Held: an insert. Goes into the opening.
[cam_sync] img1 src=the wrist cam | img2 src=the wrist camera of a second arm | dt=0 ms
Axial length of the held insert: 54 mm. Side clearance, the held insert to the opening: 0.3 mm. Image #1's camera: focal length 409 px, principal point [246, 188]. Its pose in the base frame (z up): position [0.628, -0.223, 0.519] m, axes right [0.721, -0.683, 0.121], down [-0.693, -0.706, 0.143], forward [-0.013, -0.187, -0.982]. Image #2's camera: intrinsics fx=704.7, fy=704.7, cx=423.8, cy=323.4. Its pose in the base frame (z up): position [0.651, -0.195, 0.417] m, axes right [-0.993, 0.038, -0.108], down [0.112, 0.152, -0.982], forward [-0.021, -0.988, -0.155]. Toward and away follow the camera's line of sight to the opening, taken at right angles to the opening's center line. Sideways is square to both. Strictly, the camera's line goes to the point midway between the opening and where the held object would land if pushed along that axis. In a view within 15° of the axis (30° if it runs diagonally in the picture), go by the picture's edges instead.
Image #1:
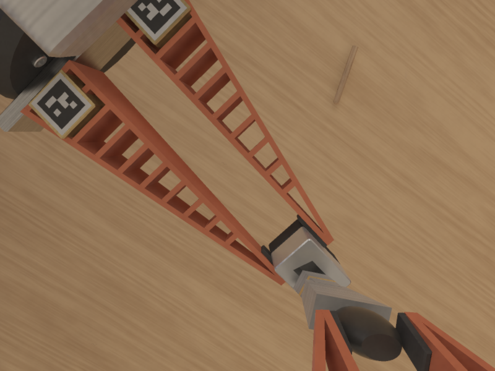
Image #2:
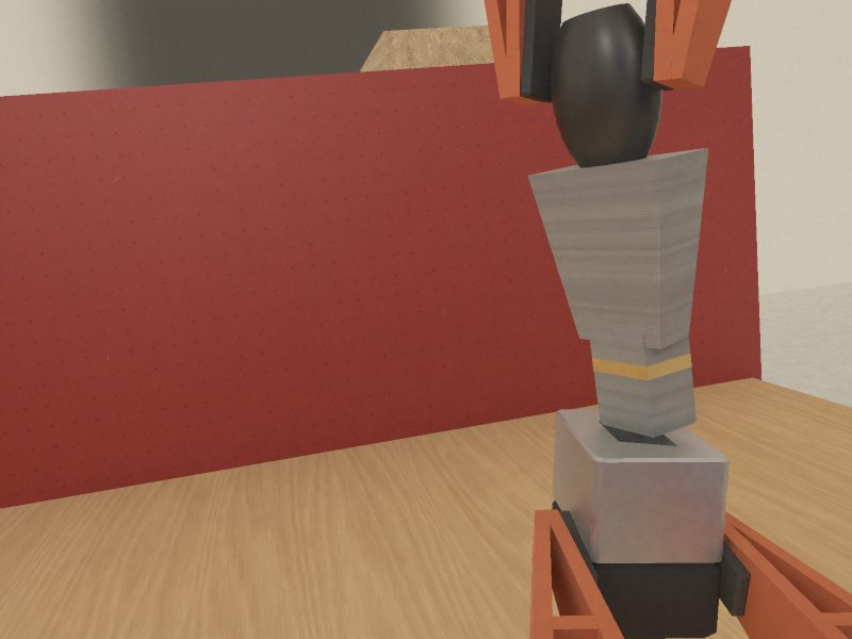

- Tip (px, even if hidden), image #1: [312, 281]
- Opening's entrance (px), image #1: [313, 276]
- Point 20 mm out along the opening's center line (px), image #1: [326, 305]
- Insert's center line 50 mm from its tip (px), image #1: [373, 340]
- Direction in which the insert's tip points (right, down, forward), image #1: [-0.12, -0.04, 0.99]
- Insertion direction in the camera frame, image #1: [-0.04, -0.23, 0.97]
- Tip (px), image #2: [641, 422]
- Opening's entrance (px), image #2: [633, 430]
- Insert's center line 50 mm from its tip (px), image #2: [599, 48]
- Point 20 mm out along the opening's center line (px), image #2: [641, 287]
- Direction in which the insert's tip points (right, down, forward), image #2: [0.17, 0.96, 0.23]
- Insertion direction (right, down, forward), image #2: [-0.01, 0.99, 0.14]
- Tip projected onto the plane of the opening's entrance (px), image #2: [641, 429]
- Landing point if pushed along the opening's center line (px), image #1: [311, 280]
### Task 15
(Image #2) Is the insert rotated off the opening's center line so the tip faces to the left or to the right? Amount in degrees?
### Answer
Right, 9 degrees
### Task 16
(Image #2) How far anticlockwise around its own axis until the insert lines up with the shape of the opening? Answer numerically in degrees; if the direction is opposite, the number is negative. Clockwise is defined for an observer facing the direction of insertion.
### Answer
-33
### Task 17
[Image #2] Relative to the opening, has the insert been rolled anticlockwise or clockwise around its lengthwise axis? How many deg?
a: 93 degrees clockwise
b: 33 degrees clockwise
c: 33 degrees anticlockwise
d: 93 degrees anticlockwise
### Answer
c
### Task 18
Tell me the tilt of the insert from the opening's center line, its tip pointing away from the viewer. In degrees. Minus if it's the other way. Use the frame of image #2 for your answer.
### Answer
8
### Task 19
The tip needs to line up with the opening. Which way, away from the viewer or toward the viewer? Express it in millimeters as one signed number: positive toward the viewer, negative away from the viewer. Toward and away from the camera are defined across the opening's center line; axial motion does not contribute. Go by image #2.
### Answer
1.2
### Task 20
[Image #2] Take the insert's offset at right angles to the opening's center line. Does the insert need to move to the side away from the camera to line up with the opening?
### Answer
No
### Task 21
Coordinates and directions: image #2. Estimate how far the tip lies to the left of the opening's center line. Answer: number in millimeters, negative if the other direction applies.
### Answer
-1.0
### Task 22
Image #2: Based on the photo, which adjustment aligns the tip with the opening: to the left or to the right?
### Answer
Left
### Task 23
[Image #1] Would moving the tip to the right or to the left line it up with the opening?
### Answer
Right
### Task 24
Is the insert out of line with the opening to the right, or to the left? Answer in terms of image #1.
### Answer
left
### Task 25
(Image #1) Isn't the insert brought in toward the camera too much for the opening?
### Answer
No
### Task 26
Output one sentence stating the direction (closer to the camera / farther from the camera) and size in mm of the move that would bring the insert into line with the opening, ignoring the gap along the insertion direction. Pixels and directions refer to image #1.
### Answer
Move it 1.2 mm closer to the camera.
